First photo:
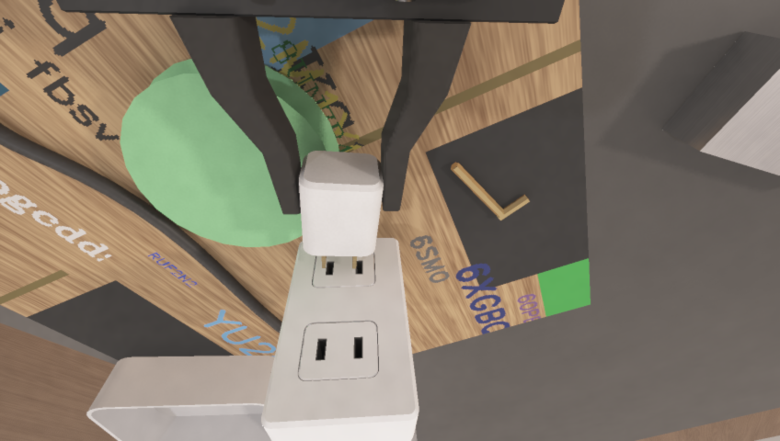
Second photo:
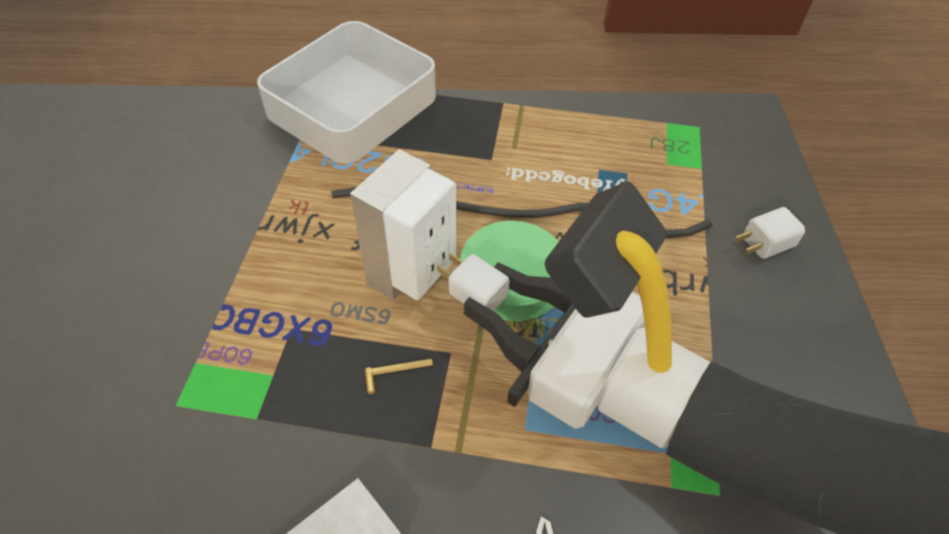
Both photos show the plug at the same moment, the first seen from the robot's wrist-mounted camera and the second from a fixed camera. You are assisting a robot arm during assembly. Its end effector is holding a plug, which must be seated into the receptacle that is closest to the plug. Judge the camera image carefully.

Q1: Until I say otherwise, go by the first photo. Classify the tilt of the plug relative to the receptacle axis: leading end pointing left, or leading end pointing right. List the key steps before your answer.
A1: Leading end at [339, 263]
30 mm back along its center line: [341, 208]
If it were straight, that would be at [333, 208]
The difference has a component of 7.4 px right
At about 2.74 px/mm, that's 7.4 / 2.74 = 2.7 mm
Its tail end leans asin(2.7 / 30) = 5° that way, so its leading end points left
Answer: Left
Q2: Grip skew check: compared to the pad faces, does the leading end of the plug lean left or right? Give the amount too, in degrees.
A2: Left, 5°
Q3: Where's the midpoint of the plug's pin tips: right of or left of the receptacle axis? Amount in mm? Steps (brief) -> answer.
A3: Leading end at [339, 263], receptacle at [344, 267]
Gap along the axis ≈ 2.7 mm
Pushed straight in, it lands at [339, 268]
Its miss has a component of 5.0 px left
Scale that way ≈ 2.33 px/mm
Offset = 5.0 / 2.33 = 2.1 mm
Answer: Left, 2.1 mm
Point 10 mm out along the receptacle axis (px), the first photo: [343, 251]
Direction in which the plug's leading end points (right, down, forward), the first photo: [-0.12, 0.77, 0.63]
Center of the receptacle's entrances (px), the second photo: [438, 261]
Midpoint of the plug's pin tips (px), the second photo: [443, 261]
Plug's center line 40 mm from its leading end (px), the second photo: [488, 292]
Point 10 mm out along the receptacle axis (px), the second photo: [450, 268]
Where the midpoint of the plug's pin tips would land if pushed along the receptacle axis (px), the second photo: [440, 259]
